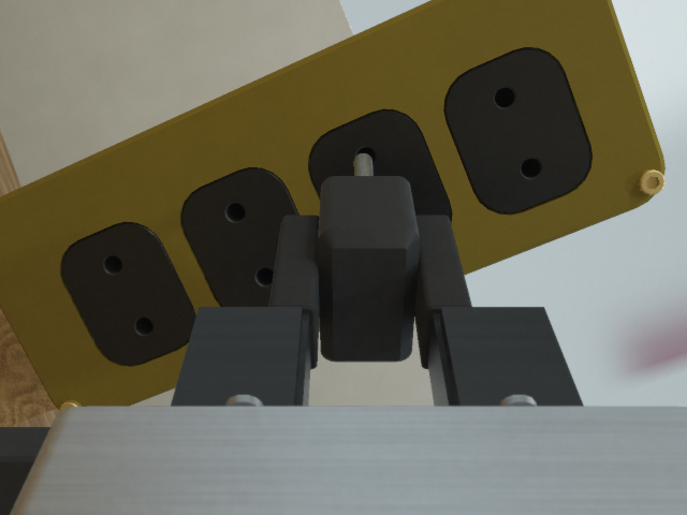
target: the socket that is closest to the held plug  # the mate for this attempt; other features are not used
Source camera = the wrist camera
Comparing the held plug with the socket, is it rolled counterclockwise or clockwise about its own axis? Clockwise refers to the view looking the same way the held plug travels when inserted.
clockwise

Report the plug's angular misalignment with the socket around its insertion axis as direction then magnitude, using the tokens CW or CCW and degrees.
CW 24

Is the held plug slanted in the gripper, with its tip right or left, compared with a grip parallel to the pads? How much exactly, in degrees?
0°

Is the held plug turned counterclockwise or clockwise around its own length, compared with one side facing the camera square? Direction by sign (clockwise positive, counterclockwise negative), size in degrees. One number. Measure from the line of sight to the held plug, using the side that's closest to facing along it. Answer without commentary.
3

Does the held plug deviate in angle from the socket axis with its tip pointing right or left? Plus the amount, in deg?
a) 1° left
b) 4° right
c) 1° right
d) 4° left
d

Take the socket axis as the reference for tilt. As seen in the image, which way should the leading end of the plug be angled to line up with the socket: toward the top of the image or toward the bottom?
bottom

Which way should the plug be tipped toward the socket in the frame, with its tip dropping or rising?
dropping

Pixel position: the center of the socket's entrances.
x=380, y=191

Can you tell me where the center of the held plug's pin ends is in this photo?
x=362, y=196

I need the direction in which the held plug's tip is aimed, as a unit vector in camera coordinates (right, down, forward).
[0.00, -0.55, 0.83]

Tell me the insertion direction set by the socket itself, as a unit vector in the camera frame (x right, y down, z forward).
[0.07, -0.22, 0.97]

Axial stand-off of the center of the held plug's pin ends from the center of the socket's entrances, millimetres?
Hard to tell from nearly end-on: roughly 0 to 18 mm. A side view would settle it.

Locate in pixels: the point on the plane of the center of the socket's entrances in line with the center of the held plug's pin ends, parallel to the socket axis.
x=364, y=190

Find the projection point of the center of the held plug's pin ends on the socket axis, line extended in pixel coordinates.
x=379, y=196
